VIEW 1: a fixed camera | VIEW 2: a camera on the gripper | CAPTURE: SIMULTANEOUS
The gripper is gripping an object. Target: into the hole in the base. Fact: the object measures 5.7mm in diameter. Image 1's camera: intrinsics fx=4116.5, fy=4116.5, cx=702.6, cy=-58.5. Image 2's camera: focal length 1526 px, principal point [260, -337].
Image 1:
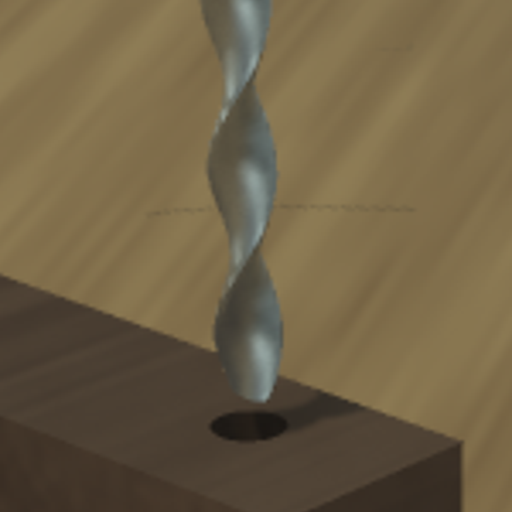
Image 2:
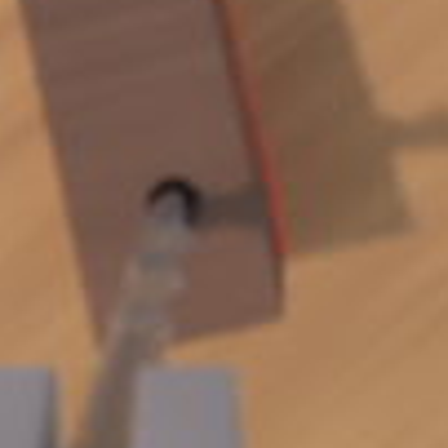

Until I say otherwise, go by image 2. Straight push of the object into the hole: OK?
Yes. It's lined up and straight, so push it straight in.
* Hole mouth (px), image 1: [249, 425]
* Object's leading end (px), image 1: [250, 390]
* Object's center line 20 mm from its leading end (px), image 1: [241, 161]
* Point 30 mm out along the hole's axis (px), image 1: [246, 82]
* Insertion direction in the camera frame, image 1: [-0.02, 0.96, 0.28]
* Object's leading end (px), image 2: [172, 217]
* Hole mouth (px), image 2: [174, 205]
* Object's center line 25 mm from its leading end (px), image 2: [152, 289]
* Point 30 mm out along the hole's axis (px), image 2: [156, 297]
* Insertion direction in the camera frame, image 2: [0.00, 0.06, 1.00]
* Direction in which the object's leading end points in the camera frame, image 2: [0.02, 0.08, 1.00]
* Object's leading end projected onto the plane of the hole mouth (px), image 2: [173, 208]
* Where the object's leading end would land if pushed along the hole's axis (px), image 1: [250, 427]
